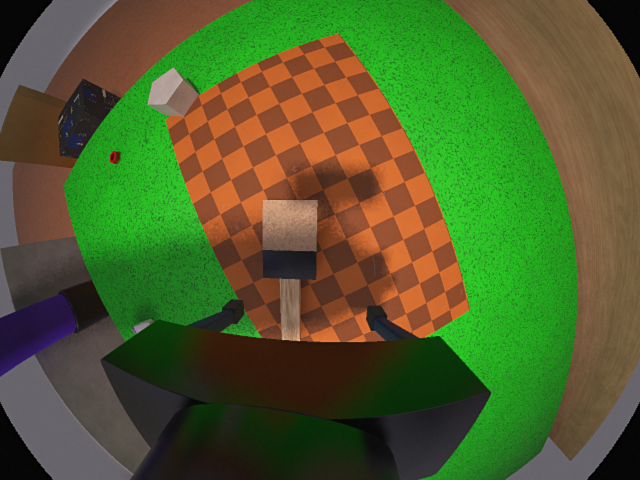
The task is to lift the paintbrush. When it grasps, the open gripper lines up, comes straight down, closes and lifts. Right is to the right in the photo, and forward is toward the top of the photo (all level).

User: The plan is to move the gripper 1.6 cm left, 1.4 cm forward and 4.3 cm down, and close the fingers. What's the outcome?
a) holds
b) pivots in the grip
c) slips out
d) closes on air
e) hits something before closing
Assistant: d

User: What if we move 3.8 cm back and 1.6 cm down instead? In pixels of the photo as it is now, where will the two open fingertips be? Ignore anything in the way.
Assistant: (255, 340) and (359, 345)

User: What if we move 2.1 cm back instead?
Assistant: (247, 332) and (364, 337)
